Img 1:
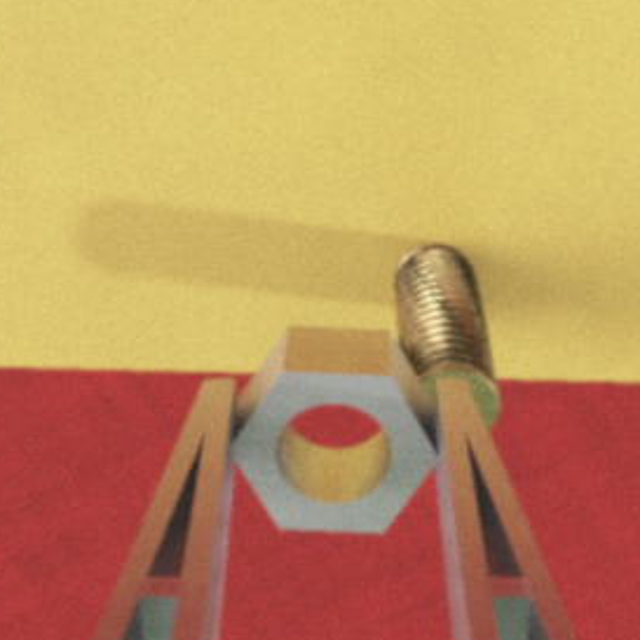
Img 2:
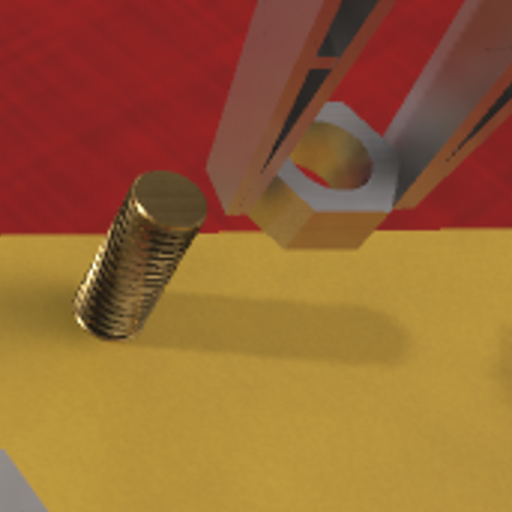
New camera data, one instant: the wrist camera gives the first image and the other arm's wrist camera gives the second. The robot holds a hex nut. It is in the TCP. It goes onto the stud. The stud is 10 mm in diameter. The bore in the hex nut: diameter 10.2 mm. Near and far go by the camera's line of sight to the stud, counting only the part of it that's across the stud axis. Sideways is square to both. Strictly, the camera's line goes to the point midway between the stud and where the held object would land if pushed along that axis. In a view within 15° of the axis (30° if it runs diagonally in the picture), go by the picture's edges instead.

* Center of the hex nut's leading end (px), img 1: (336, 402)
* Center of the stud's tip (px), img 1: (452, 409)
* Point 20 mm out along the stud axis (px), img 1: (471, 546)
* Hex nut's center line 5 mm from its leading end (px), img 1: (334, 432)
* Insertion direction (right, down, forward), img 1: [0.00, -0.38, 0.92]
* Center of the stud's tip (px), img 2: (170, 198)
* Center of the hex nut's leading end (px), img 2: (297, 196)
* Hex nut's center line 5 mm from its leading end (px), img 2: (315, 172)
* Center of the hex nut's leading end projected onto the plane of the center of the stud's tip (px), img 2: (274, 231)
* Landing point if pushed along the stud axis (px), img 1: (336, 359)
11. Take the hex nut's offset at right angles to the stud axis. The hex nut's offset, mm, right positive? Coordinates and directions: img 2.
12.6 mm
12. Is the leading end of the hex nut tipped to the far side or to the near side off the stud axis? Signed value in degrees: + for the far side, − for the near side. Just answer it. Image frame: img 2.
2
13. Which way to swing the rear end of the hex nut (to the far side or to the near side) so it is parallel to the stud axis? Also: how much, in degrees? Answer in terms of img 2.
2° to the far side
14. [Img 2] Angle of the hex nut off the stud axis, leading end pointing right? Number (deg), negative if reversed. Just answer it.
-4
